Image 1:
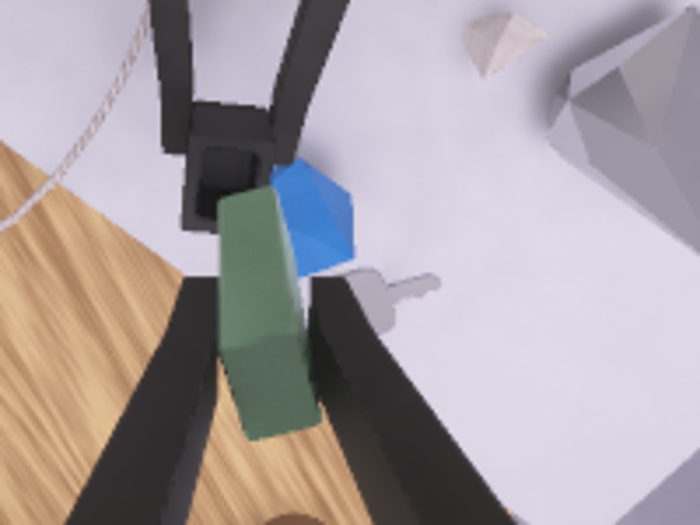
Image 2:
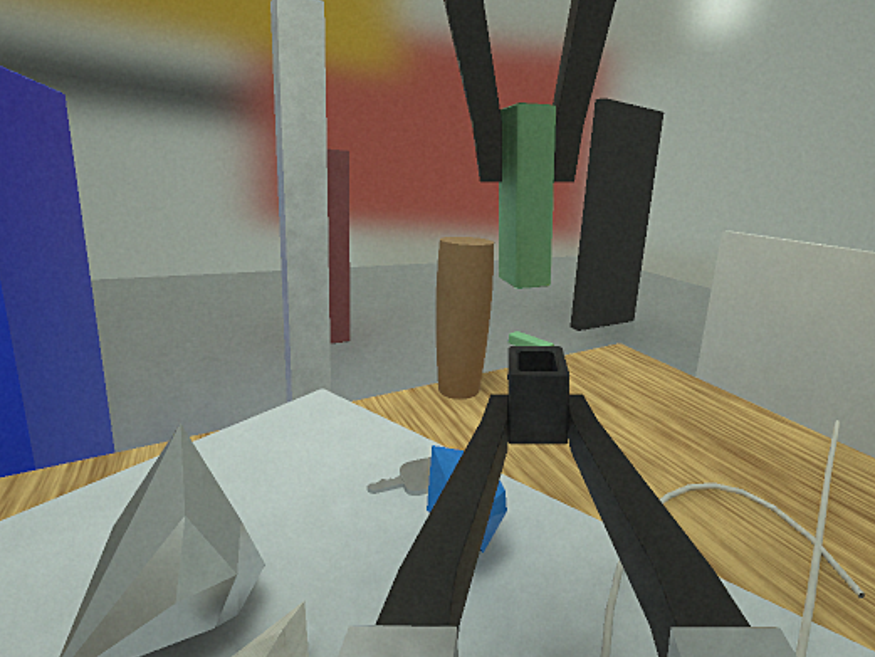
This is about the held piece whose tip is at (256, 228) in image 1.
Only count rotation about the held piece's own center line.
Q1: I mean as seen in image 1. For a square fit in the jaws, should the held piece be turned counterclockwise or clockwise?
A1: Clockwise
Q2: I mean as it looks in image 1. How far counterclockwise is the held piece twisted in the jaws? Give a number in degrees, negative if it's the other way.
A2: +16
